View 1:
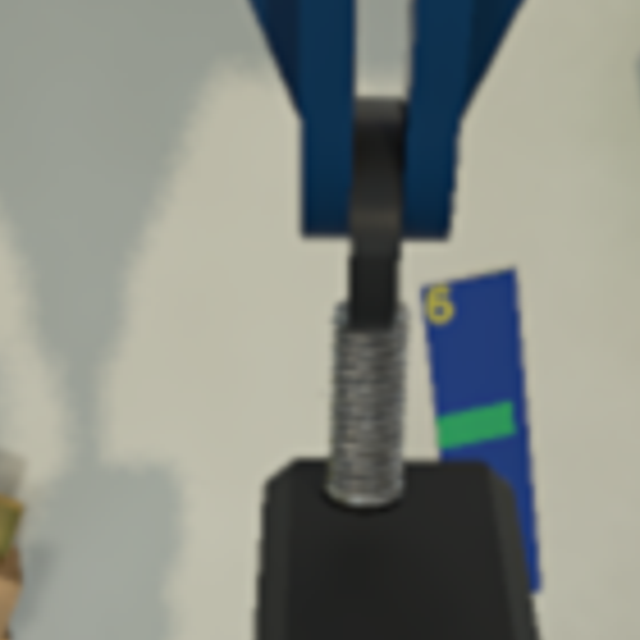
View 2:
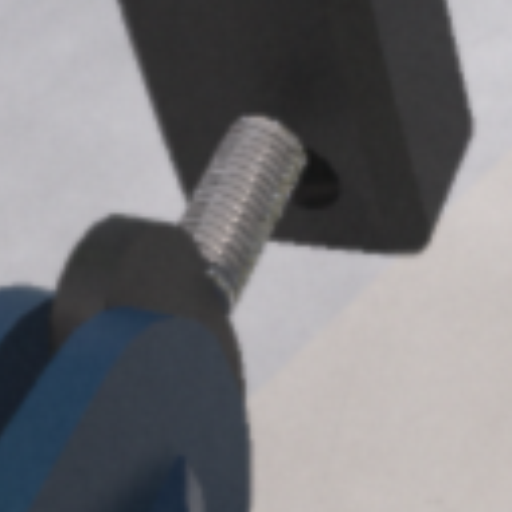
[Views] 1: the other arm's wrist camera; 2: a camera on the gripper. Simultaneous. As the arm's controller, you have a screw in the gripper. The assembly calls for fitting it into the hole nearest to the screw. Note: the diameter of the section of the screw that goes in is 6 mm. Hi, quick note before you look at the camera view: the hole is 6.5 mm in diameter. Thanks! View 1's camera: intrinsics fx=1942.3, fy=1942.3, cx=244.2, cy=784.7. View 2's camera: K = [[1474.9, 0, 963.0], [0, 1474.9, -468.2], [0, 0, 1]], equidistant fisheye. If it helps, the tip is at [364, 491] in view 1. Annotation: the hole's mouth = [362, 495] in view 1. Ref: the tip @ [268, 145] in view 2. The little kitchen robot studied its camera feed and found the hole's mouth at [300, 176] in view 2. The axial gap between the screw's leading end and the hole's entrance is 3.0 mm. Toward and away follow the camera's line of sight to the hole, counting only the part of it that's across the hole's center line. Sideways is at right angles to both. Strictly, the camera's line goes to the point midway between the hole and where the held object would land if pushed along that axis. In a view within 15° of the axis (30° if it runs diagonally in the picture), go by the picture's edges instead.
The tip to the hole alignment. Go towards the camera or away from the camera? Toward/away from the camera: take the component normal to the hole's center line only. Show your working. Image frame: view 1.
View 1: tip at [364, 491], hole at [362, 495]
View 2: tip at [268, 145], hole at [300, 176]
Let g be the gap along the axis, d the offset away from view 1's camera, and s the offset to the right in view 1
s ≈ 0.1 mm
In view 1 it looks 0.4 mm out along the axis: 0.9 g + 0.44 d = 0.4
In view 2 it looks -3.0 mm across the axis (right is positive): 0.54 d - 0.84 s = -3.0
Solving: g = 3.1 mm, d = -5.4 mm
=> Away
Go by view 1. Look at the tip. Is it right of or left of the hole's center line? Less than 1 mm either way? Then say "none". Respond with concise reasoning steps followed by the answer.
Tip at [364, 491], hole at [362, 495]
Gap along the axis ≈ 3.0 mm
Pushed straight in, it lands at [362, 525]
Its miss has a component of 1.8 px right
Scale that way ≈ 12.39 px/mm
Offset = 1.8 / 12.39 = 0.1 mm
=> none
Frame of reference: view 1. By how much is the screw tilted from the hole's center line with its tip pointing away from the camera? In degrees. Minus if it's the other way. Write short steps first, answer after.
Tip at [364, 491]
20 mm back along its center line: [374, 237]
If it were straight, that would be at [375, 241]
The difference has a component of 4.5 px away from the camera
At about 4.55 px/mm, that's 4.5 / 4.55 = 1.0 mm
Its rear end leans asin(1.0 / 20) = 3° that way, so its tip points towards the camera
=> -3
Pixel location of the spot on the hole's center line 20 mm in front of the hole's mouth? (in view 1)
[372, 256]
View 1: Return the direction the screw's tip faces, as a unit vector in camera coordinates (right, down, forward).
[-0.01, 0.85, 0.52]
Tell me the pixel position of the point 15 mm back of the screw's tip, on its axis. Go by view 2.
[191, 295]
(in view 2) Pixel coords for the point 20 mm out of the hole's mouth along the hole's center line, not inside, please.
[200, 366]
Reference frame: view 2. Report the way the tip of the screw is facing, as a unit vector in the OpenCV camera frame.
[-0.02, -0.32, 0.95]
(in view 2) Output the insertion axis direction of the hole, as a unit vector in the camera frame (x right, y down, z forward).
[-0.02, -0.27, 0.96]
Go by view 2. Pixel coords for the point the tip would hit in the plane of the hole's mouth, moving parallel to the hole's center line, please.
[282, 120]
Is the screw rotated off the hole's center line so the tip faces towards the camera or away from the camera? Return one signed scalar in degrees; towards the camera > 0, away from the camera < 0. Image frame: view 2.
2
